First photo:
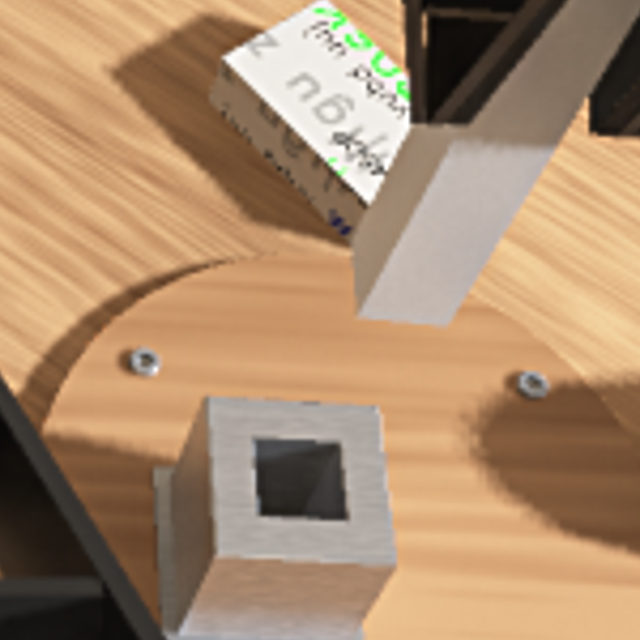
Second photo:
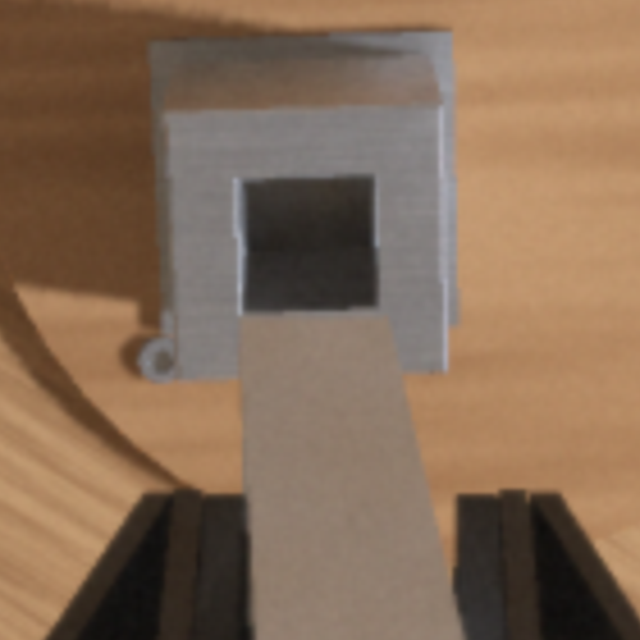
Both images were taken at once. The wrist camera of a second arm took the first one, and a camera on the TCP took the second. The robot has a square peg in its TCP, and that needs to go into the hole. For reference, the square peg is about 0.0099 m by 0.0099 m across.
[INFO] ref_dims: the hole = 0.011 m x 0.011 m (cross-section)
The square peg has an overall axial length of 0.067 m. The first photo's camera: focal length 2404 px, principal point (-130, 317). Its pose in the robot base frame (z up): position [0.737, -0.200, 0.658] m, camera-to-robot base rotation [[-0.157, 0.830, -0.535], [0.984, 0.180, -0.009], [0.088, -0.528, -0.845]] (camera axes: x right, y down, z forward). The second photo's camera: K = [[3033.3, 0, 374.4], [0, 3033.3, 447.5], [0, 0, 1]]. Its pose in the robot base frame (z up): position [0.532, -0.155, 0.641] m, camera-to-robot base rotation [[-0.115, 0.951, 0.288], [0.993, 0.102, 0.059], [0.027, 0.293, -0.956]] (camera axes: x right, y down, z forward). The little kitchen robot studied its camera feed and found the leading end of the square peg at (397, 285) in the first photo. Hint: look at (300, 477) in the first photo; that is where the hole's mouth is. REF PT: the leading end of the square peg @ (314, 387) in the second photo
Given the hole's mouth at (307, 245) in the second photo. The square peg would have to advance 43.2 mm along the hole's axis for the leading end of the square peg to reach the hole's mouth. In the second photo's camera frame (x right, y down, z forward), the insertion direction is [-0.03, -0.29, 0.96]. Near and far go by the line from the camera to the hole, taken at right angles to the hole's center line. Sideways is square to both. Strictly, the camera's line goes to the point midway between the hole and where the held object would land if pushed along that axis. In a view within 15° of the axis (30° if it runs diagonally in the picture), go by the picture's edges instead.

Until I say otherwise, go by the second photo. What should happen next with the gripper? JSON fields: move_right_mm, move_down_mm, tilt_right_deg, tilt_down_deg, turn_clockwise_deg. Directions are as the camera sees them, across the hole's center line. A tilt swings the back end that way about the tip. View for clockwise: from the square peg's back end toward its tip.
{"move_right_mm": -0.2, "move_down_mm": 0.4, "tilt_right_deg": -2, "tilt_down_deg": 0, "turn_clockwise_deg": -2}
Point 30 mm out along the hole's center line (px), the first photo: (364, 351)
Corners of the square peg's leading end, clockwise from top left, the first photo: (349, 242), (438, 251), (446, 328), (355, 319)
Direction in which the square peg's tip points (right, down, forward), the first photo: [-0.12, 0.52, 0.84]
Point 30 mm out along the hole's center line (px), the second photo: (310, 342)
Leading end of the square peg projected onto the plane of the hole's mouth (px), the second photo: (310, 240)
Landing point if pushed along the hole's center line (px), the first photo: (301, 475)
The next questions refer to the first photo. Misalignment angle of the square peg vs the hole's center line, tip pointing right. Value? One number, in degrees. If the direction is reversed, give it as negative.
-1
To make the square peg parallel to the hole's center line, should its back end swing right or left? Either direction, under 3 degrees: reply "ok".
ok
